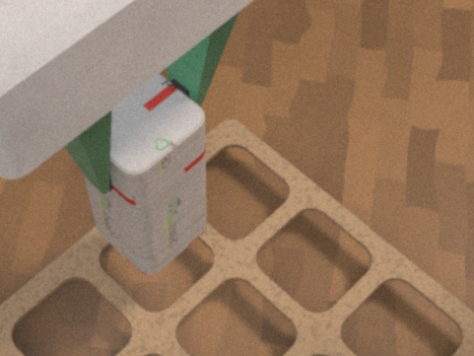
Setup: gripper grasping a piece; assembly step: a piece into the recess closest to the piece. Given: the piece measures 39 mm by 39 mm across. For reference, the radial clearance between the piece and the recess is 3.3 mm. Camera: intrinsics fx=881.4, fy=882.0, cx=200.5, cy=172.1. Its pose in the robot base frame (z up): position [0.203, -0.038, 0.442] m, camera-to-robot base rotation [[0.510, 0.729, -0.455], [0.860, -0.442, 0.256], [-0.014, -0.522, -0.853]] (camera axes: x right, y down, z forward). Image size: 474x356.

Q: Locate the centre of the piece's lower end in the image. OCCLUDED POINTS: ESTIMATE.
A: (151, 224)
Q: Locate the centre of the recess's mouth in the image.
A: (156, 258)
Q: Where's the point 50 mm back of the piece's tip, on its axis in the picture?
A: (143, 166)
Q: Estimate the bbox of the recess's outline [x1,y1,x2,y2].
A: [90, 200, 223, 320]
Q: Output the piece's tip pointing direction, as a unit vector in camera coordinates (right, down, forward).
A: [0.01, 0.52, 0.85]
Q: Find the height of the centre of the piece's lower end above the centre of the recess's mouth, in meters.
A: 0.0368 m
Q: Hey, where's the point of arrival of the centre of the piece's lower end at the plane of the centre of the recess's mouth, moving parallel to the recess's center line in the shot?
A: (156, 260)
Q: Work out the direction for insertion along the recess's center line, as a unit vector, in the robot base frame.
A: [0.00, 0.00, -1.00]
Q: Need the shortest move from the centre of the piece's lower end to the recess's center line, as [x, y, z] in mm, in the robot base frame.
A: [-1.0, 0.9, 0.0]
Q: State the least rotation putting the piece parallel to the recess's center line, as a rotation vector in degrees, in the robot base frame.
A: [0, 0, 0]
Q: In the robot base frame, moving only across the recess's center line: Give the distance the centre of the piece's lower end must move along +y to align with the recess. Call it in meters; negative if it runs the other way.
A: 0.0009
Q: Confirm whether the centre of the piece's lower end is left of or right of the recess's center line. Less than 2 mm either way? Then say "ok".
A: ok
